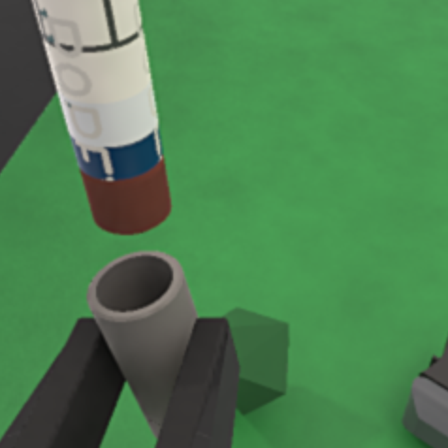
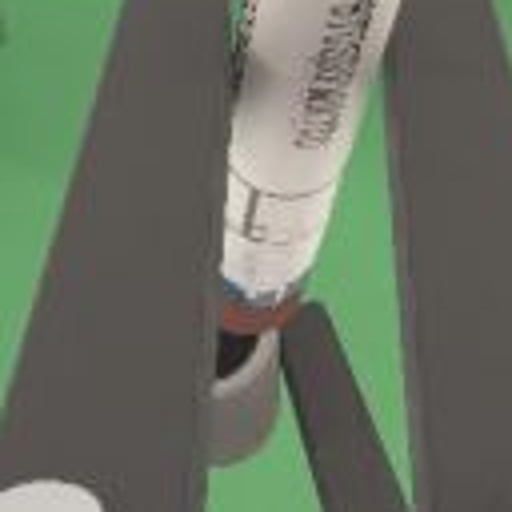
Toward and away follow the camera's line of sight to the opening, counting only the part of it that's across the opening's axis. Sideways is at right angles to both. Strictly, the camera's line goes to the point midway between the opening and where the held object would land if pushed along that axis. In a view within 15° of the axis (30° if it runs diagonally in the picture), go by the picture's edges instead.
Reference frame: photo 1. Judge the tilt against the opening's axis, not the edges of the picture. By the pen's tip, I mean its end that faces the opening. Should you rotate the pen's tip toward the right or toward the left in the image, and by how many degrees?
Toward the right, 6°
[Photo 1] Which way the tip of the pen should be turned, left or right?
It should be turned to the right.
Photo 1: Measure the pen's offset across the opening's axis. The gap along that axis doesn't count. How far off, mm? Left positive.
-2.9 mm
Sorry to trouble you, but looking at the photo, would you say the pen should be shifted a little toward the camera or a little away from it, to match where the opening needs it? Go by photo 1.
away
